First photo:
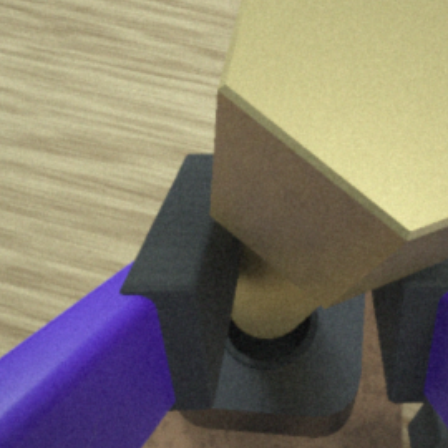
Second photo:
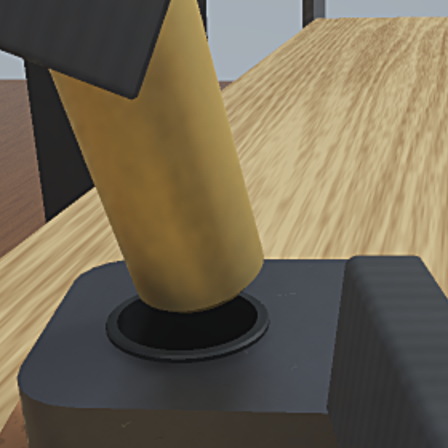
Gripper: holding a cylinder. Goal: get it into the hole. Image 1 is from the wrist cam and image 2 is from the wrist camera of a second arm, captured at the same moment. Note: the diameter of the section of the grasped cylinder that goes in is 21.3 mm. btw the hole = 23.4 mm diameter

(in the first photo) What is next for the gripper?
Swing the cylinder's back end 9 deg left and 15 deg away from the camera, pivoting on its bottom. Move the cylinder 2.7 mm toward the camera. Then slide it straight in.
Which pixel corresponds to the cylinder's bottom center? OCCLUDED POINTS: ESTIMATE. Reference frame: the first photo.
[267, 298]
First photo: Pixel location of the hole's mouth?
[268, 318]
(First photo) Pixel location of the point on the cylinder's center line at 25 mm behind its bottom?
[281, 275]
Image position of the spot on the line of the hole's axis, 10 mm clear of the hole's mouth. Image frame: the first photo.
[265, 303]
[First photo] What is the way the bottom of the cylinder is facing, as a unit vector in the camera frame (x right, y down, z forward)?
[-0.26, 0.40, 0.88]
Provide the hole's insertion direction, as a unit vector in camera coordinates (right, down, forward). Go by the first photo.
[-0.05, 0.60, 0.80]
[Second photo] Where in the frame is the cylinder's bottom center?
[202, 278]
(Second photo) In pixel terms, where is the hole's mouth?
[187, 316]
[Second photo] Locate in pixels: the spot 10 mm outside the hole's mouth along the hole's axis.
[184, 261]
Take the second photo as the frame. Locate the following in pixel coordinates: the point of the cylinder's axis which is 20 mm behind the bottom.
[167, 172]
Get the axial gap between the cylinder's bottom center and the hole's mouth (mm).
6.8
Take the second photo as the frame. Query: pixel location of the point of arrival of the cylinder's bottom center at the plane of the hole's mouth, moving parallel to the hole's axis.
[204, 315]
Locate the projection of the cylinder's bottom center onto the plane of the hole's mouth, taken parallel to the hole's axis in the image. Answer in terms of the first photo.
[269, 308]
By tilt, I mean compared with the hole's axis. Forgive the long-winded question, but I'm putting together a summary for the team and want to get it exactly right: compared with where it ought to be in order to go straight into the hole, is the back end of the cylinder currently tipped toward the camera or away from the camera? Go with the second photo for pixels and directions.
Toward
